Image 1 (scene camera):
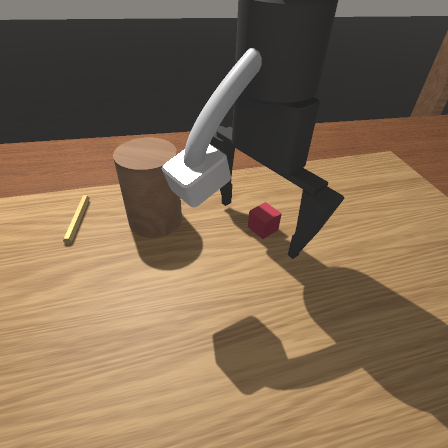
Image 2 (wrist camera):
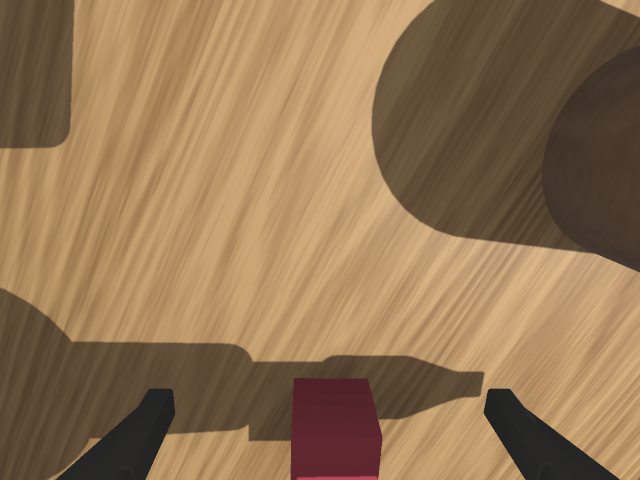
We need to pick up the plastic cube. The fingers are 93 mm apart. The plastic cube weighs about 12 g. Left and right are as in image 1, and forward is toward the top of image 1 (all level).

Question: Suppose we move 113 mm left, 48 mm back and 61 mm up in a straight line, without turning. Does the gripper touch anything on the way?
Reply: Yes
